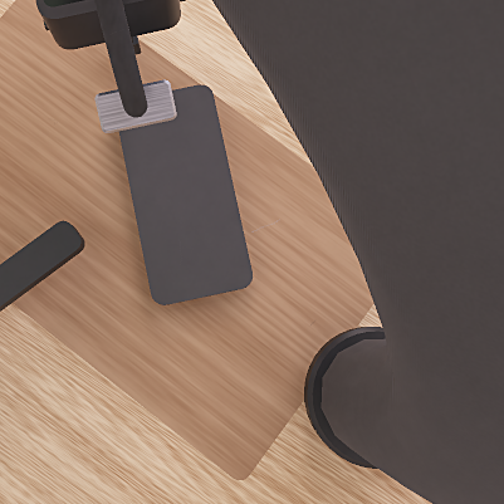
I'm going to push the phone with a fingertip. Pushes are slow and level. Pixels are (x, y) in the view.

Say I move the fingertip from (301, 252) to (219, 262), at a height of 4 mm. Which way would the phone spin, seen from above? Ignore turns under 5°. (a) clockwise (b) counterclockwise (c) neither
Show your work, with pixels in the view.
In the view, it goes mostly left.
The center of mass is at (183, 193).
The push's line passes below the center of mass.
Pushing left, below the center of mass, turns it clockwise.
Answer: a
